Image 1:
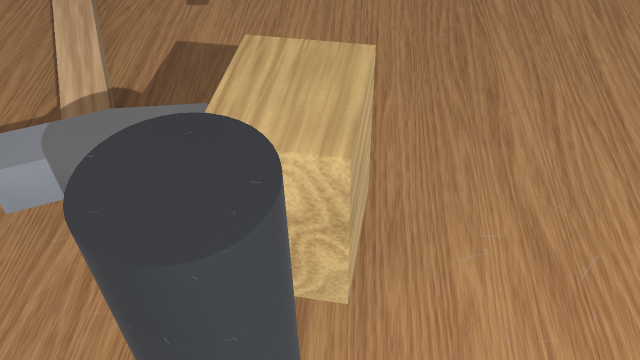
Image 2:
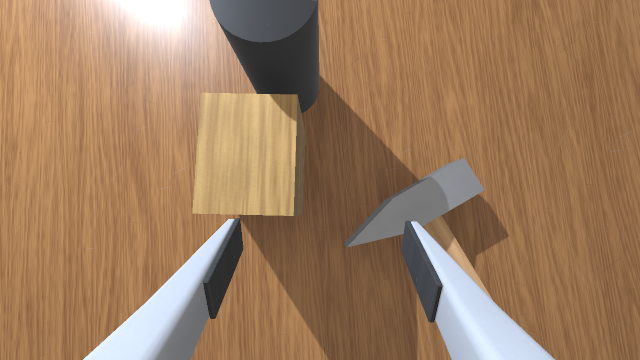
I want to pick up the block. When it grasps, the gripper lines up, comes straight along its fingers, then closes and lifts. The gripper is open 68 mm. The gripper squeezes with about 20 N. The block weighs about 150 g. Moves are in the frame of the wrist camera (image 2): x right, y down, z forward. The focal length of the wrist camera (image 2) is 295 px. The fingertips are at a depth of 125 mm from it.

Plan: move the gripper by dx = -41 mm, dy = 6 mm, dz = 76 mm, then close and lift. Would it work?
No.
